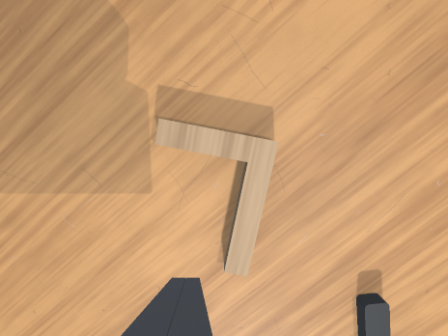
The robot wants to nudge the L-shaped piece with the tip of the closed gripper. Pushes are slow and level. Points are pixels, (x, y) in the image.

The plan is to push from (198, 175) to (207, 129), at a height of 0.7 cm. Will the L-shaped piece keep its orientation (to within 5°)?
No.
